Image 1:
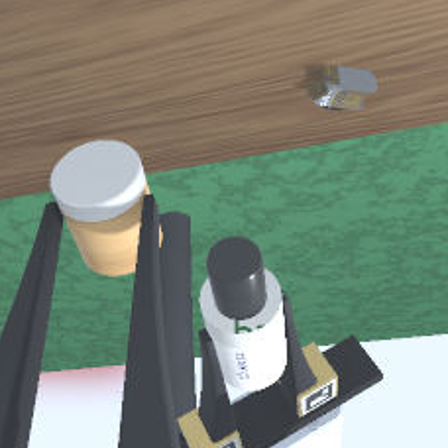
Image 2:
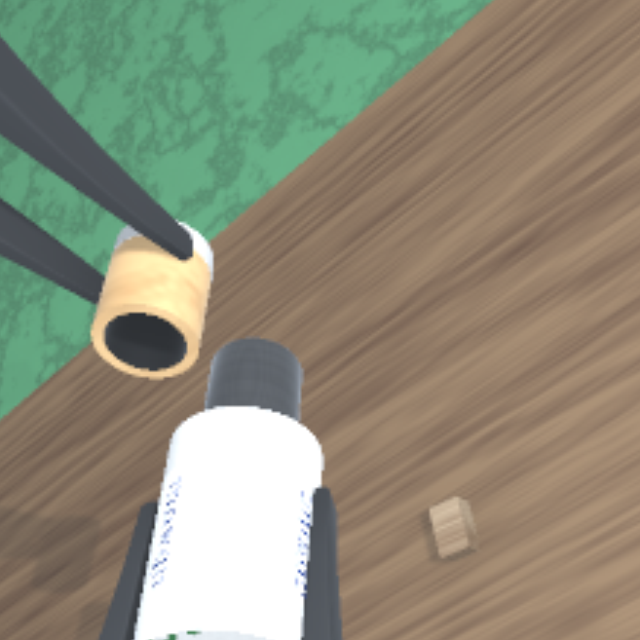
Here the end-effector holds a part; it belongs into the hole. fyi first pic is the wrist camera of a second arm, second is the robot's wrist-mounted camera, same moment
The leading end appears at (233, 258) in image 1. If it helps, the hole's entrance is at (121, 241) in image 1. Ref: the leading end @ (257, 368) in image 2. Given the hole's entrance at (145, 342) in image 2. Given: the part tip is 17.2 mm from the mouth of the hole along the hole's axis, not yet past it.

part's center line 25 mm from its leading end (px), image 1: (242, 307)
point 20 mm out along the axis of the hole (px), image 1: (138, 286)
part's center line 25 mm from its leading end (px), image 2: (243, 487)
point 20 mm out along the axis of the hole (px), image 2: (127, 423)
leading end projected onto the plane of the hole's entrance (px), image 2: (265, 299)
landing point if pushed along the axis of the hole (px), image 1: (226, 217)
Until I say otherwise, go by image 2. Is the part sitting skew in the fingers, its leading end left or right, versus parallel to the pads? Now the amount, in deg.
0 degrees
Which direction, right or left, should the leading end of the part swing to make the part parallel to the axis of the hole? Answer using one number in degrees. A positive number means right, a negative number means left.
0
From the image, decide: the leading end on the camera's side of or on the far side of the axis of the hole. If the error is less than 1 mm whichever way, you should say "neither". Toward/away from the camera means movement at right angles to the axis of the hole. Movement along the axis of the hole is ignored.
camera's side
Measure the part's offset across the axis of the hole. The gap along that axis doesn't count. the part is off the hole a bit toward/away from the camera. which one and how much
toward, 17 mm
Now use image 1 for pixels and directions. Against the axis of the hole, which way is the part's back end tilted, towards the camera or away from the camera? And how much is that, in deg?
0 degrees
